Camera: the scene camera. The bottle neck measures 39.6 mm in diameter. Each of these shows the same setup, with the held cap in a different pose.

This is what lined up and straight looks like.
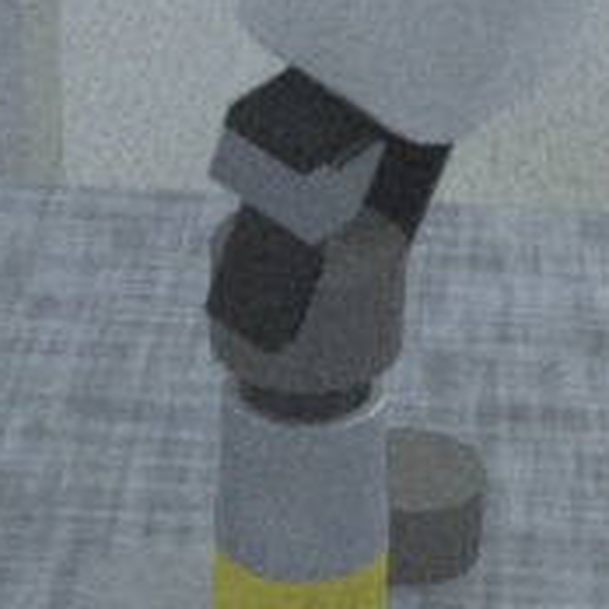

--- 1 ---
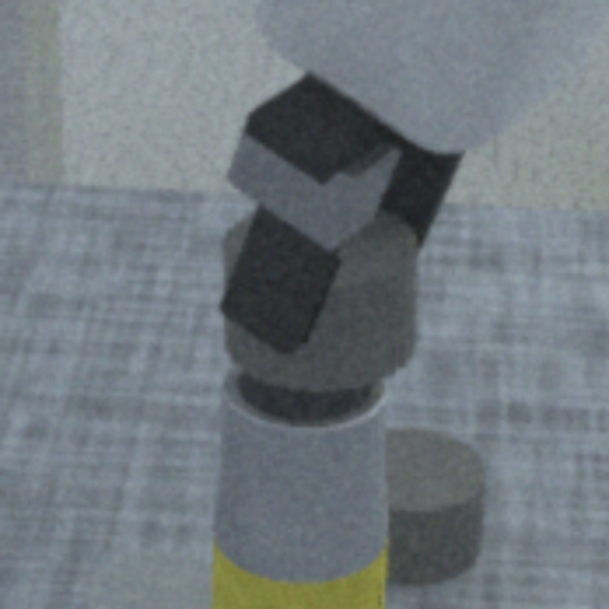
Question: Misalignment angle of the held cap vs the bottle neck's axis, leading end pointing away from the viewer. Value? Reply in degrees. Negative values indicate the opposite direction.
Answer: -2
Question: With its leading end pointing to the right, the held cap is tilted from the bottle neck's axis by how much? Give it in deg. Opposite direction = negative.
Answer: 1
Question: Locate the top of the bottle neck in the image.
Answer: [304, 384]
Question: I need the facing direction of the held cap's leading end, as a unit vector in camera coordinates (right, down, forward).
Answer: [0.02, 0.89, 0.46]

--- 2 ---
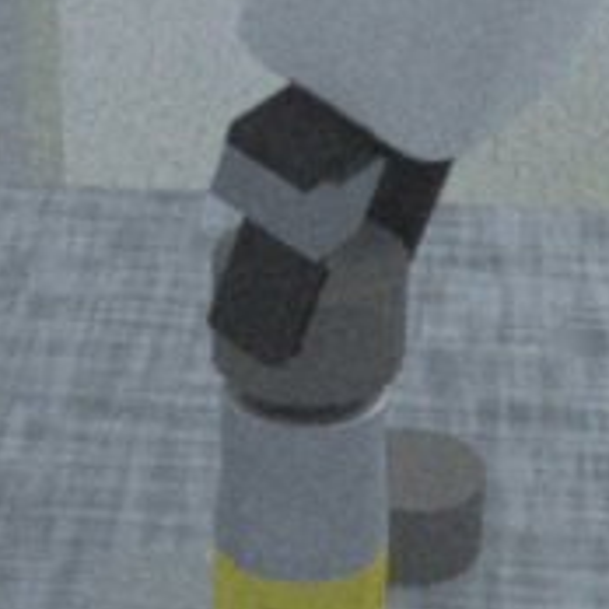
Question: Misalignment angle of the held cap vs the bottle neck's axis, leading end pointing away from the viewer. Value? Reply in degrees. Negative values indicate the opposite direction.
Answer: 0
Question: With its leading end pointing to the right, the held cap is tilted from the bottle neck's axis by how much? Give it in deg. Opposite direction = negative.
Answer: 0
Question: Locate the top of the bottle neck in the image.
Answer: [304, 384]
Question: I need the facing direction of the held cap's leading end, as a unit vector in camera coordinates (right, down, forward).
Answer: [0.00, 0.87, 0.49]

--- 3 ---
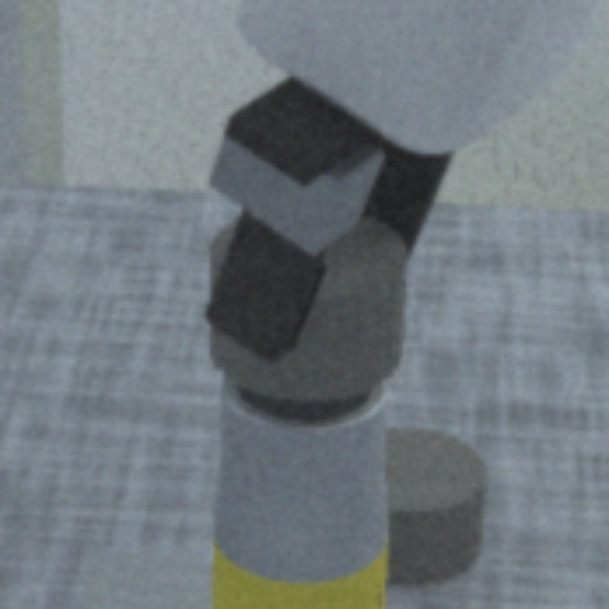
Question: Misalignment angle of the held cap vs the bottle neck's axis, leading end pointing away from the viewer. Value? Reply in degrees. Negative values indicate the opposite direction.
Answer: 0
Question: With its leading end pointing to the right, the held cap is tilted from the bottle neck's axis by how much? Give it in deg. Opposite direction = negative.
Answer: 0
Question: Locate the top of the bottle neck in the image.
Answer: [304, 384]
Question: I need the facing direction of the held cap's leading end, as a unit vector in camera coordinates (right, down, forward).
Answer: [-0.01, 0.87, 0.49]

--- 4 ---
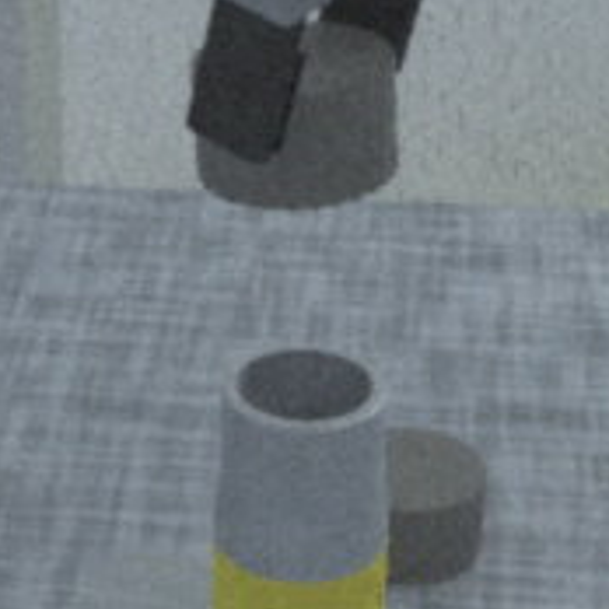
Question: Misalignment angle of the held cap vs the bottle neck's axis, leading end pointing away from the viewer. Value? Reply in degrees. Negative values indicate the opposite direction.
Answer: -2
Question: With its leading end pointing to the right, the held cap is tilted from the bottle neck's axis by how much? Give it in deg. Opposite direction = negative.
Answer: 4
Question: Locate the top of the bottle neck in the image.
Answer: [304, 384]
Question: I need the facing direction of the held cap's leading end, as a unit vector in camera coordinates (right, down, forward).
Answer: [0.07, 0.89, 0.45]

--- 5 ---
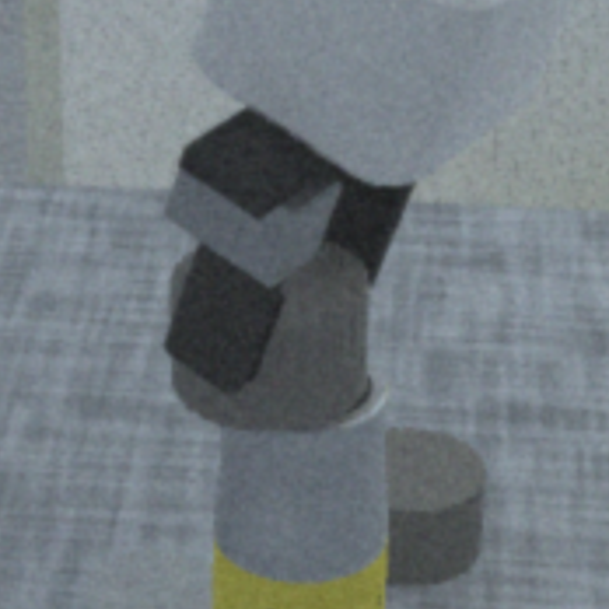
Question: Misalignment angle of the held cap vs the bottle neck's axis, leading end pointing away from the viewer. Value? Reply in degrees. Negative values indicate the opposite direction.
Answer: 1
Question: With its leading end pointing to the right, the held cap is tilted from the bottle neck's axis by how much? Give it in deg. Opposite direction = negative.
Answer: 1
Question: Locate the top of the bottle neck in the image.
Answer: [304, 384]
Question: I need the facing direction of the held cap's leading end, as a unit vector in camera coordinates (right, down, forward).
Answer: [0.02, 0.87, 0.50]

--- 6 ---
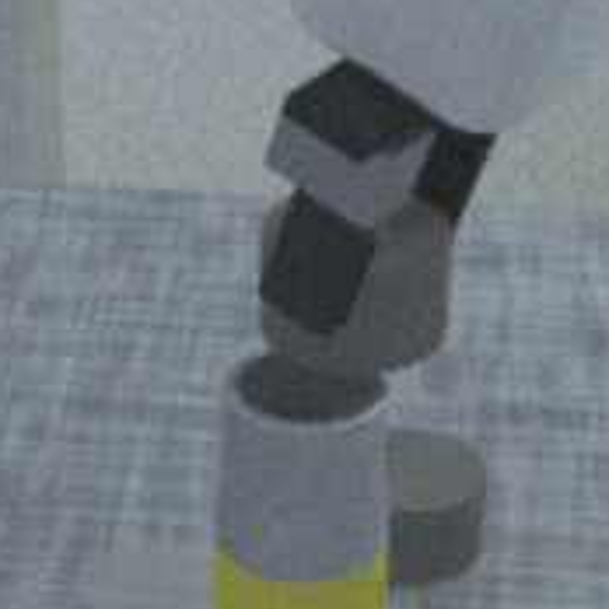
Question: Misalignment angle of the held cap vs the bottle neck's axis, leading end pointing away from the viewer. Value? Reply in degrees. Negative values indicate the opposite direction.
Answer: 0
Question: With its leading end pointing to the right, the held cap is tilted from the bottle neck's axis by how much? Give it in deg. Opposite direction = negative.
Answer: 0
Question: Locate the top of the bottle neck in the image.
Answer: [304, 384]
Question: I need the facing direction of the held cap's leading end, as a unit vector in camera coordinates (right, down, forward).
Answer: [0.00, 0.87, 0.49]
